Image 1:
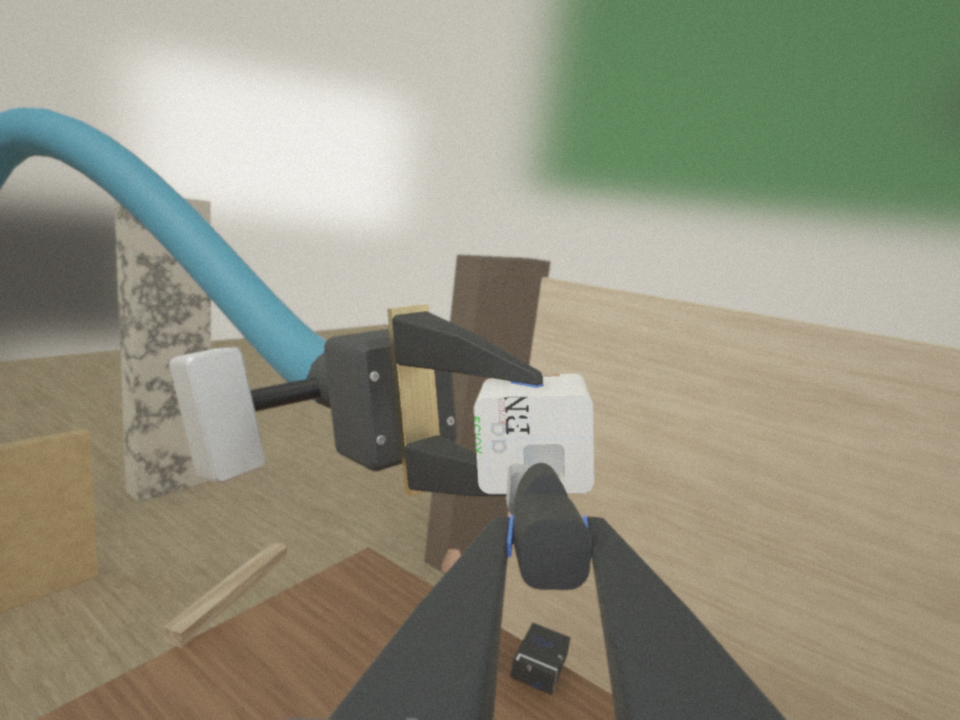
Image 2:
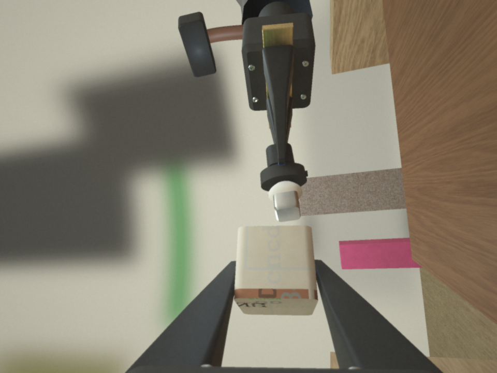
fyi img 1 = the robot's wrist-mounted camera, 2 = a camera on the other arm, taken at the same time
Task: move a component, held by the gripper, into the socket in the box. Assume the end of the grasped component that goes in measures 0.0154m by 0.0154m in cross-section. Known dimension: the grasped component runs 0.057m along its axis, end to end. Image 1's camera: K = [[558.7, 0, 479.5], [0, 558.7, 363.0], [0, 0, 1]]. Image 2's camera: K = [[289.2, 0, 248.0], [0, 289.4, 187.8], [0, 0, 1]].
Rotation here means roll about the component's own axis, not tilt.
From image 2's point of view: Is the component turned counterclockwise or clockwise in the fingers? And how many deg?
counterclockwise, 5 degrees

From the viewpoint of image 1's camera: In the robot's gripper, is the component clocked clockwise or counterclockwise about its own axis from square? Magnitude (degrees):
clockwise, 5 degrees

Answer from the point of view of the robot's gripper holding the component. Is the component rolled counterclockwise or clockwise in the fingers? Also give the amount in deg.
clockwise, 5 degrees
